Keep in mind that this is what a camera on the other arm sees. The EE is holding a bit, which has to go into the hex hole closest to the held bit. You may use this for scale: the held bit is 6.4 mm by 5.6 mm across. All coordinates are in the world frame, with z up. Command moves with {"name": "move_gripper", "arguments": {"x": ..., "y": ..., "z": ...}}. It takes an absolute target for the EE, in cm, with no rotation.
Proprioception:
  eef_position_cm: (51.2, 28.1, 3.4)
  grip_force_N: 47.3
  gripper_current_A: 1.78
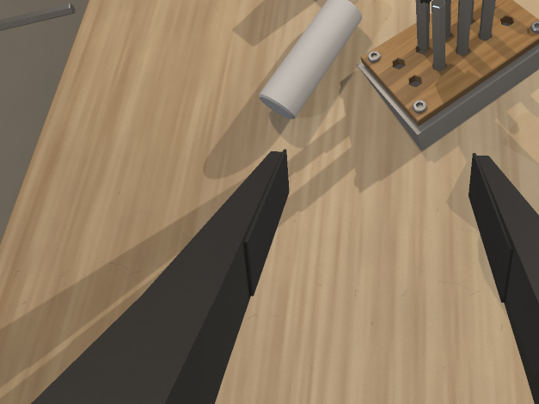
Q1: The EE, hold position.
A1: {"name": "move_gripper", "arguments": {"x": 51.2, "y": 28.1, "z": 3.4}}

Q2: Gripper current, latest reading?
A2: 1.78 A
